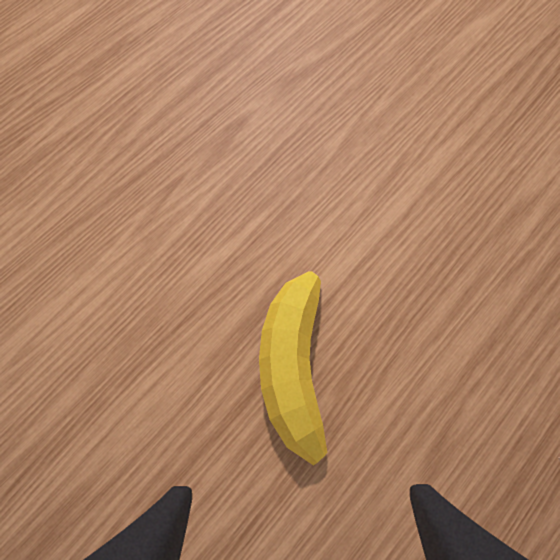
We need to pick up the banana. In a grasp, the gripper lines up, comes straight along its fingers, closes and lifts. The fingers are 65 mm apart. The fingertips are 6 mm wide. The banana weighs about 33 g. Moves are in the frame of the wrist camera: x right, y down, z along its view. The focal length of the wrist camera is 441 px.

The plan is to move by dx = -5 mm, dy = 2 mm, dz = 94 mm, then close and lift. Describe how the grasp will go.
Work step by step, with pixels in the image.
Open fingertips: (218, 409) and (345, 407)
Their height above the table: 7 mm
Way in: clear.
The fingers overlap it by 17 mm from their tips.
Width at the pads: 25 mm
Once gripped, the pads press on it about 10° from head-on.
Weight: about 33 g
Center of mass: (291, 359)
The pads can hold that.
Answer: It's held firmly, and lifts cleanly.
